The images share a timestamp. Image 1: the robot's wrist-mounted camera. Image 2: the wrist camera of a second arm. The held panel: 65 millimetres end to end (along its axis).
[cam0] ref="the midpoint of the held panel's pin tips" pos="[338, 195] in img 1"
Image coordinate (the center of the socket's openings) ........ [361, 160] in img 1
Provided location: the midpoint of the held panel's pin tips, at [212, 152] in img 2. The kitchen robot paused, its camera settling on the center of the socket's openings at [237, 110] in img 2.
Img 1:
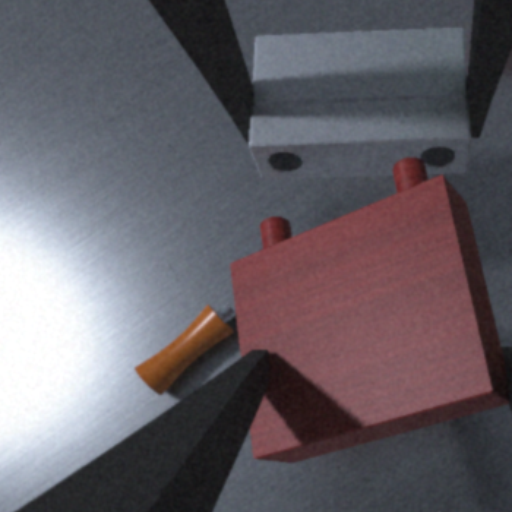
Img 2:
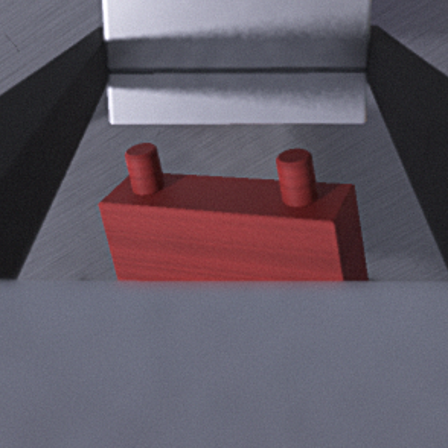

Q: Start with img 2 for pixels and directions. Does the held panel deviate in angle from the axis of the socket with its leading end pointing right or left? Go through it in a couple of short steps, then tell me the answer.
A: Leading end at [212, 152]
30 mm back along its center line: [234, 259]
If it were straight, that would be at [214, 261]
The difference has a component of 19.8 px right
At about 3.98 px/mm, that's 19.8 / 3.98 = 5.0 mm
Its rear end leans asin(5.0 / 30) = 10° that way, so its leading end points left
So: left

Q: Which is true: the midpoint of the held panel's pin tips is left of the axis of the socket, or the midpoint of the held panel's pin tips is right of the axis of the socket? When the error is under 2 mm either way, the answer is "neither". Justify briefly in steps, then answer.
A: Leading end at [212, 152], socket at [237, 110]
Gap along the axis ≈ 10.6 mm
Pushed straight in, it lands at [211, 111]
Its miss has a component of 25.8 px left
Scale that way ≈ 4.24 px/mm
Offset = 25.8 / 4.24 = 6.1 mm
So: left

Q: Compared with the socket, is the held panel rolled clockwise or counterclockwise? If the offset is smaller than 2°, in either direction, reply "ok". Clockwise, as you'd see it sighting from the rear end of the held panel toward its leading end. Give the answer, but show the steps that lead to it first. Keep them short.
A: Across its leading end, its midline runs from [127, 148] to [310, 156]
Matched to the socket, that would run from [112, 167] to [315, 136]
So it's rolled about 24° counterclockwise
So: counterclockwise

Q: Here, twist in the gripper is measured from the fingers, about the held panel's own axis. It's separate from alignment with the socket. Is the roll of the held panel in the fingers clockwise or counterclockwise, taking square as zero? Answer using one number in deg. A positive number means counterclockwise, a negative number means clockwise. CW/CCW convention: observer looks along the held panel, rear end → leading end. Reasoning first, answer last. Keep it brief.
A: Across its leading end, its midline runs from [127, 148] to [310, 156]
Square in the fingers, that would run from [111, 169] to [314, 134]
So it's rolled about 26° counterclockwise
So: 26

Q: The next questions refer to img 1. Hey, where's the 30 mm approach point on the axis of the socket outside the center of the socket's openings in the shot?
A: [361, 261]

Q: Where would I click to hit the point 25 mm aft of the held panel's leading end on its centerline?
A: [353, 280]

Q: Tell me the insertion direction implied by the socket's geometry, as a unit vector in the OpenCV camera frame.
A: [-0.01, -0.95, 0.30]

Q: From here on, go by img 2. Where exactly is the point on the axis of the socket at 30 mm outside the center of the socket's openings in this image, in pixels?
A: [238, 223]

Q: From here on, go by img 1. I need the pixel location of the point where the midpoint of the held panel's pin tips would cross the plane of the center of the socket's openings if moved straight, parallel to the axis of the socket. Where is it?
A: [339, 160]

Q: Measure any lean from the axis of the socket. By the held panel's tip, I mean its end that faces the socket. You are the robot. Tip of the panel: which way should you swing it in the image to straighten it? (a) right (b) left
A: a
